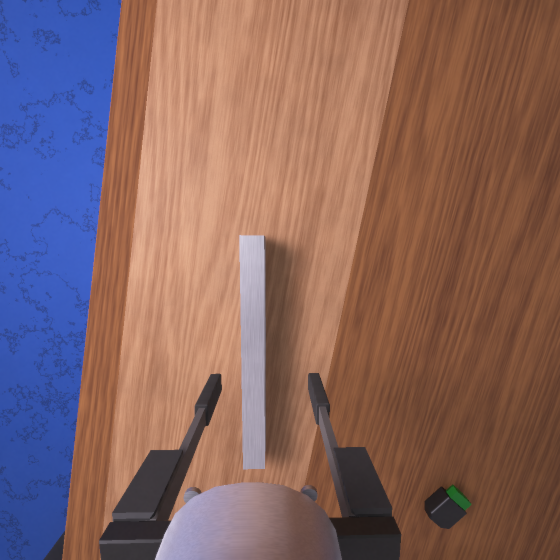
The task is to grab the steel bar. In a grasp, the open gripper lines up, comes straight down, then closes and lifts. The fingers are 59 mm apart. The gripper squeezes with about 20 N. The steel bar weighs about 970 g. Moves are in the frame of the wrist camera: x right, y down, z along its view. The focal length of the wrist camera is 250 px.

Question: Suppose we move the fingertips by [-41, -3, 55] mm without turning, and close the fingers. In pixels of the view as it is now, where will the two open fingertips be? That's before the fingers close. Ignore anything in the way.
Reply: [190, 354] and [256, 353]

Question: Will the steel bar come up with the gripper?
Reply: No.
